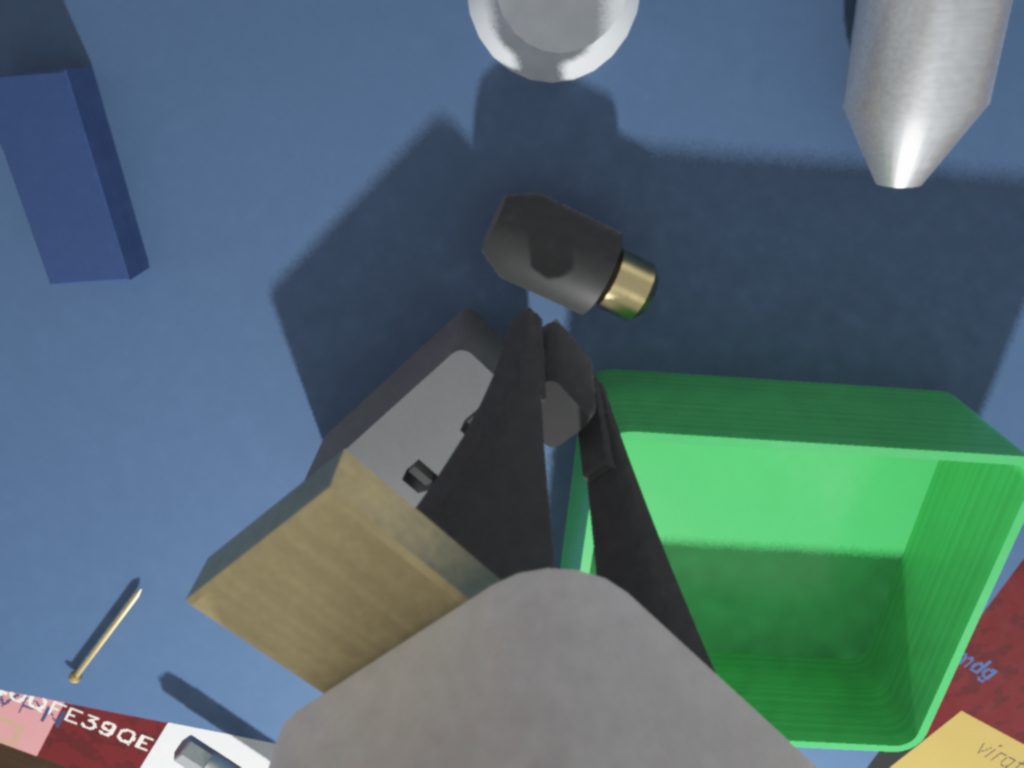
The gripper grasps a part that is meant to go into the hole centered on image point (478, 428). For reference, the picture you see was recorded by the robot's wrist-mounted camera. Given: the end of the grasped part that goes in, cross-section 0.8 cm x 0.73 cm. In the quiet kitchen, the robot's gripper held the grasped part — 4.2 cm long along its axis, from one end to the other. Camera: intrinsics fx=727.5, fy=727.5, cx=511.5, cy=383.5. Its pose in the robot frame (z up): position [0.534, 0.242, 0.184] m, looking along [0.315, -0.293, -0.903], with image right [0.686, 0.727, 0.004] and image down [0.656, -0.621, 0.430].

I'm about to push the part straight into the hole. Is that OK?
Not yet. Tilt the part's rear end 4° to the right and 3° further from the camera, pivoting on its leading end. Shift the part 19 mm to the left and 25 mm further from the camera. Then guide it straight in.

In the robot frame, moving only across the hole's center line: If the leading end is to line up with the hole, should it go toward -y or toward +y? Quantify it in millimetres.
31 mm -y

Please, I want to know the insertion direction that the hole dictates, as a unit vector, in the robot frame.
[0.00, 0.00, -1.00]

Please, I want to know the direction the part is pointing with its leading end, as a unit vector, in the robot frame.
[0.09, 0.02, -1.00]

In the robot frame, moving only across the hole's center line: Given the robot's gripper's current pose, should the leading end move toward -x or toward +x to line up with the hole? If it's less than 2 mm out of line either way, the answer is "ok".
+x
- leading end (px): [555, 339]
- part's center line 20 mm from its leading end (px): [553, 370]
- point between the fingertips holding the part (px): [557, 353]
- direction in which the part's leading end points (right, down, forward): [0.07, -0.38, 0.92]
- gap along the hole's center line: 2 mm
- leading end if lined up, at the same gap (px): [478, 431]
